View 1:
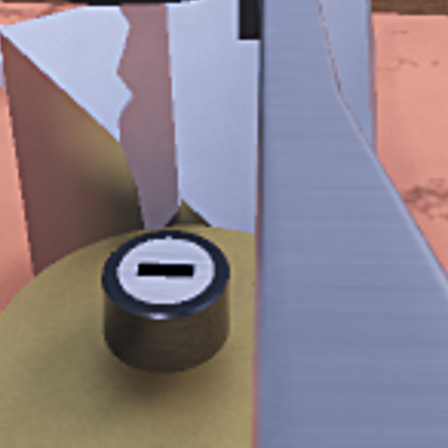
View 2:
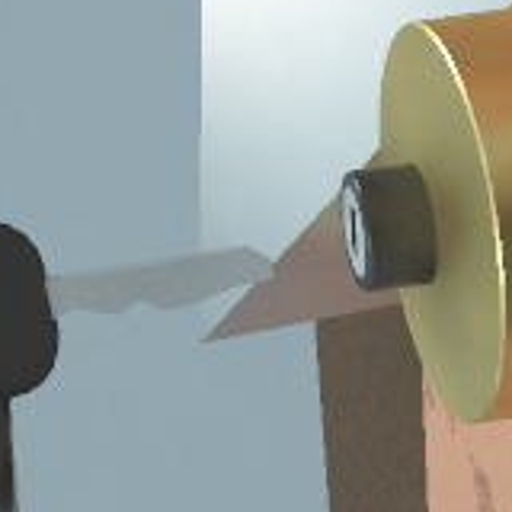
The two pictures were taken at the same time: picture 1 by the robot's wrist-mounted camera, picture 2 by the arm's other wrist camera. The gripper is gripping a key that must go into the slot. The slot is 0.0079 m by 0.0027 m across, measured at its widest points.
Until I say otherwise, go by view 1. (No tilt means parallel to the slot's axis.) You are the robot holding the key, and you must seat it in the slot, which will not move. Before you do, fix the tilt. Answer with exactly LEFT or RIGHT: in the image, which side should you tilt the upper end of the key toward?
RIGHT
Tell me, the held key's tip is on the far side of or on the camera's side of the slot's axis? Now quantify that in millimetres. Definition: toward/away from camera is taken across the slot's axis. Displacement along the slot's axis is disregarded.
Camera's side, 7 mm
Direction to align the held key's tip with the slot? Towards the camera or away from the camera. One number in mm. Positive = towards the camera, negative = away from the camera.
-7
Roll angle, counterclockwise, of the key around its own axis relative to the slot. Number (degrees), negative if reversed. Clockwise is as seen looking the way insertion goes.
+2
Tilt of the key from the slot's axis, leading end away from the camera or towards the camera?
Towards
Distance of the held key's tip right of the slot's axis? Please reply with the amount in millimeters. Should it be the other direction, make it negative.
-1
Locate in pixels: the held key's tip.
(154, 225)
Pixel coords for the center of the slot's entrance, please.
(166, 270)
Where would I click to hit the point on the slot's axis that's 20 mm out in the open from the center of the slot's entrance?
(164, 146)
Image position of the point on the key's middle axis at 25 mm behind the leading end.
(141, 48)
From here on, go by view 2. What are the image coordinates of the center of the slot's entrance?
(354, 232)
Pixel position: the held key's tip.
(272, 268)
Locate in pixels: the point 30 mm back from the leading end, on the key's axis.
(62, 299)
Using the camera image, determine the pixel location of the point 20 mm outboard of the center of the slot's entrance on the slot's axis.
(216, 250)
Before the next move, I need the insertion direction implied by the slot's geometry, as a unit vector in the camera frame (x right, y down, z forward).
[0.99, -0.13, -0.05]
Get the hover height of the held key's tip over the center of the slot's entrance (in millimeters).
13 mm
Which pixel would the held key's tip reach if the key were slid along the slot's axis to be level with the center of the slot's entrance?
(366, 255)
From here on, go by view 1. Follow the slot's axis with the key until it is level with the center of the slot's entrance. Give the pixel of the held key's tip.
(155, 307)
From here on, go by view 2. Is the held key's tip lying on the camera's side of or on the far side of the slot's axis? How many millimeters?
Camera's side, 6 mm
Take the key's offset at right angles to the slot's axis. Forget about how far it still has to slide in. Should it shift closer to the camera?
No
